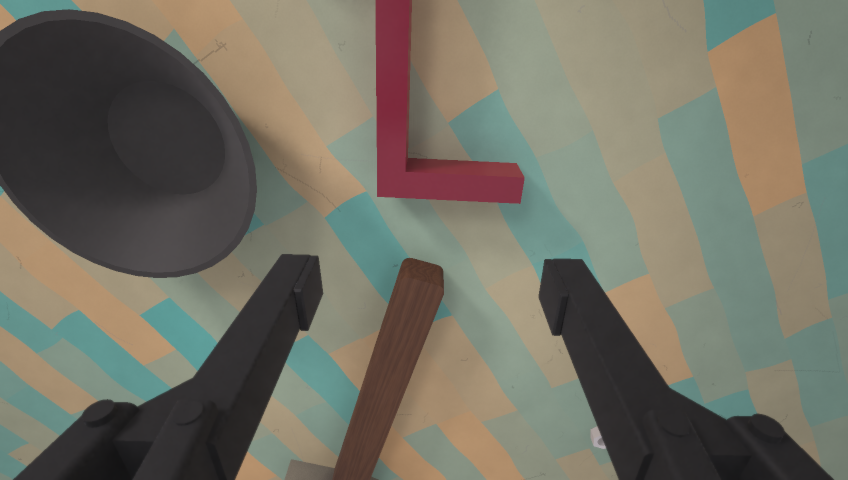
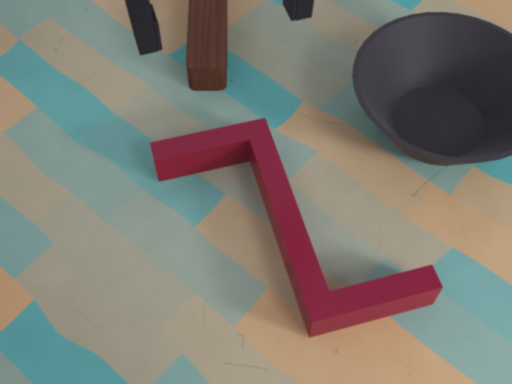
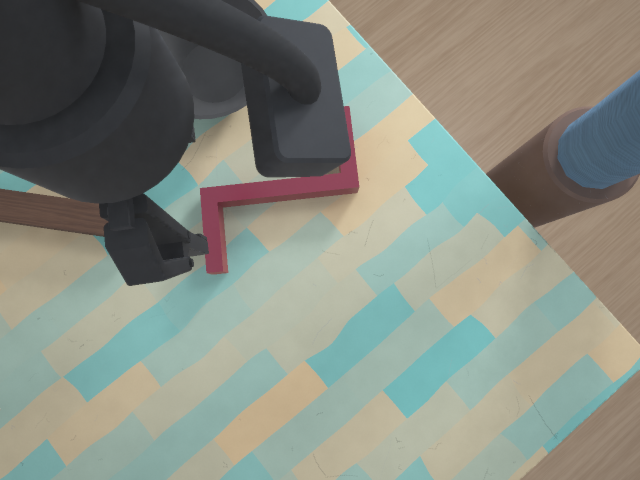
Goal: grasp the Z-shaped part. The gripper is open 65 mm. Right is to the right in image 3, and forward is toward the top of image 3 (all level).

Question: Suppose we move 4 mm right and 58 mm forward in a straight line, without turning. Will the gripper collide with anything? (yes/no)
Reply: no
